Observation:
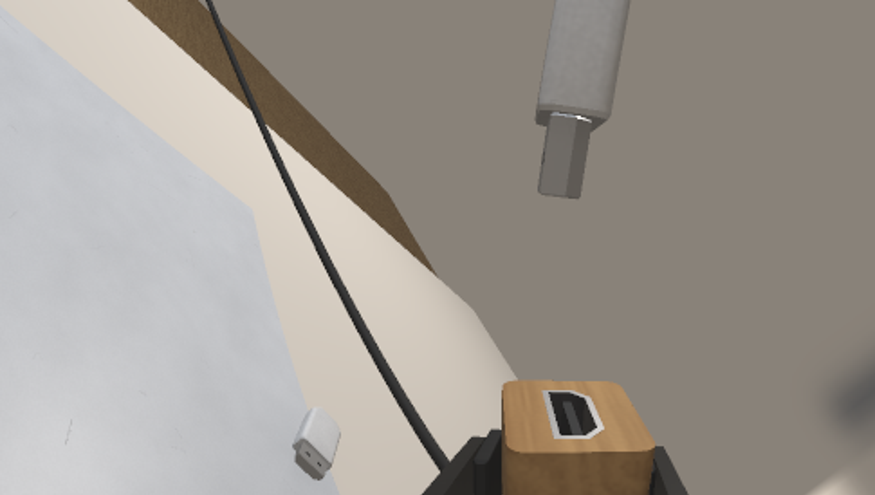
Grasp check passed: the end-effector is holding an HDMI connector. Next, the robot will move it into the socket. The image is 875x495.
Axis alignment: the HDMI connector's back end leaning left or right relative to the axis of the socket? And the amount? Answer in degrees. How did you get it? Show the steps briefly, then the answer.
Tip at [557, 195]
20 mm back along its center line: [583, 35]
If it were straight, that would be at [572, 33]
The difference has a component of 10.9 px right
At about 8.7 px/mm, that's 10.9 / 8.7 = 1.3 mm
Its back end leans asin(1.3 / 20) = 4° that way, so its tip points left
Answer: 4° right
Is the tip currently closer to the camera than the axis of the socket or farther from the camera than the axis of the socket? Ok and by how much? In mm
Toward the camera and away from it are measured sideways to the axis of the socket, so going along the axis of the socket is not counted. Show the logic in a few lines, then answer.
Tip at [557, 195], socket at [572, 412]
Gap along the axis ≈ 29.5 mm
Pushed straight in, it lands at [543, 424]
Its miss has a component of 13.4 px closer to the camera
Scale that way ≈ 3.04 px/mm
Offset = 13.4 / 3.04 = 4.4 mm
Answer: 4.4 mm closer
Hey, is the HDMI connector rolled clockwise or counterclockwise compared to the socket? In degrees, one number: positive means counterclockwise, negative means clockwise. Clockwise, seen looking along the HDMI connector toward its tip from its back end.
-3
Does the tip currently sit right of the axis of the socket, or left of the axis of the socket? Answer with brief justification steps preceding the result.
Tip at [557, 195], socket at [572, 412]
Gap along the axis ≈ 29.5 mm
Pushed straight in, it lands at [543, 424]
Its miss has a component of 28.4 px left
Scale that way ≈ 7.31 px/mm
Offset = 28.4 / 7.31 = 3.9 mm
Answer: left
